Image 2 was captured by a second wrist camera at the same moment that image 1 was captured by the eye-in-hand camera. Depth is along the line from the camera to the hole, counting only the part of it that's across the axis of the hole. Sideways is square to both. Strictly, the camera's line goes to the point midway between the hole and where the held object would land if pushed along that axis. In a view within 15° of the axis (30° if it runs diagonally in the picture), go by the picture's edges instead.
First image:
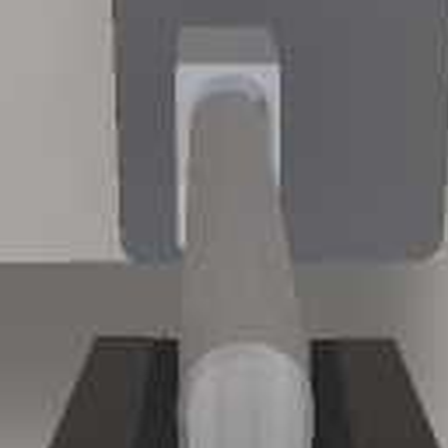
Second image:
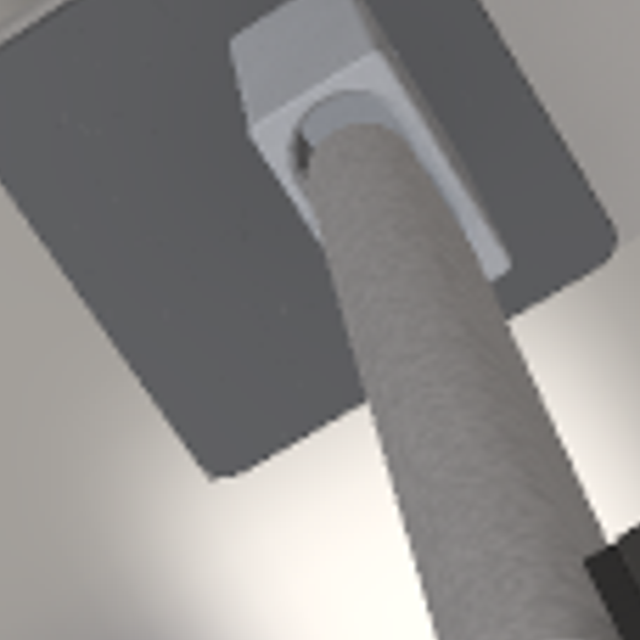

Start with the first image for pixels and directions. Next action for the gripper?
It's lined up and straight, so guide it straight in.
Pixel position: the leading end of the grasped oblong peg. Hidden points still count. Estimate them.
[227, 170]
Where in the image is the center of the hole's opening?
[227, 159]
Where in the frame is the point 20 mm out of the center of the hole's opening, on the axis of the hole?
[229, 193]
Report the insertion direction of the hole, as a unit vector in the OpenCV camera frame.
[0.01, -0.44, 0.90]
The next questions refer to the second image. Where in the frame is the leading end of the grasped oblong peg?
[392, 223]
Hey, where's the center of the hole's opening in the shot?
[383, 200]
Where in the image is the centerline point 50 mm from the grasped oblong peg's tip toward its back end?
[469, 426]
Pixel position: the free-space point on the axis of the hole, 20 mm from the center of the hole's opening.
[408, 267]
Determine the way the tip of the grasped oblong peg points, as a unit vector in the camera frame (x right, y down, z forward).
[0.03, -0.41, 0.91]
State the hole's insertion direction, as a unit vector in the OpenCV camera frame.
[0.03, -0.41, 0.91]
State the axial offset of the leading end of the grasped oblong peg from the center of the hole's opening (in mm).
7 mm
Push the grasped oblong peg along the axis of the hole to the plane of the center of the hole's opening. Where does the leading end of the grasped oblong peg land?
[384, 200]
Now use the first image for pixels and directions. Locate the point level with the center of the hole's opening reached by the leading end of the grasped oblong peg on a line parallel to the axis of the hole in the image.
[227, 158]
